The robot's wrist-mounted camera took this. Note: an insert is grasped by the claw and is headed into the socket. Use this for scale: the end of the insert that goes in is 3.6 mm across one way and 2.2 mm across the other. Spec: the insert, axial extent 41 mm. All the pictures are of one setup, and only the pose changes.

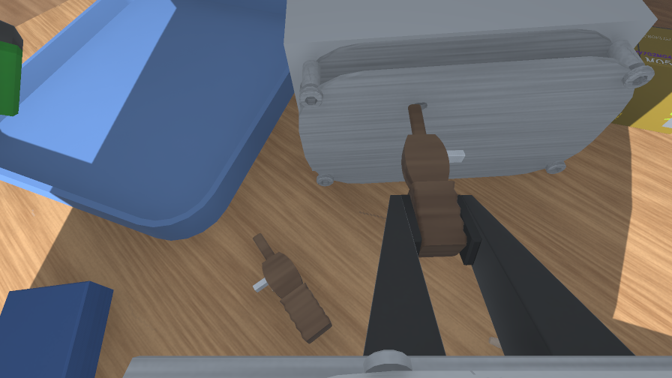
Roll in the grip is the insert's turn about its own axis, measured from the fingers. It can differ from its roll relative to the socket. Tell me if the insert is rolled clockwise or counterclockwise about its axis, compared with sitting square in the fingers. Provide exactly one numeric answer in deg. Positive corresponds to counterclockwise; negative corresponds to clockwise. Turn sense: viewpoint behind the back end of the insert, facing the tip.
0
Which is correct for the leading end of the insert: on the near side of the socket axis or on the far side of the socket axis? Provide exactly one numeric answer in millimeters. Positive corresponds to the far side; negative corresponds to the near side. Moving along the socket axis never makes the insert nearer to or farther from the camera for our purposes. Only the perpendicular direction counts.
-0.7
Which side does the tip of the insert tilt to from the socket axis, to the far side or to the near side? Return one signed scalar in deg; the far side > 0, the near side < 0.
-2

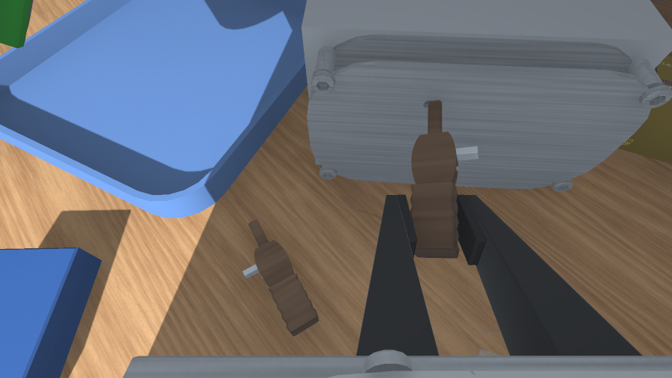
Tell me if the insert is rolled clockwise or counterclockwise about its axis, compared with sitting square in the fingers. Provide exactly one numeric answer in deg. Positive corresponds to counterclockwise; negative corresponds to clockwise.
23
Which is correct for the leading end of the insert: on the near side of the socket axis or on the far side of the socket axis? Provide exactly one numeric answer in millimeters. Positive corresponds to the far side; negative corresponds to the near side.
-0.8
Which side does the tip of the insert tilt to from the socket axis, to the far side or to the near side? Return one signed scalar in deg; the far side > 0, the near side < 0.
-6
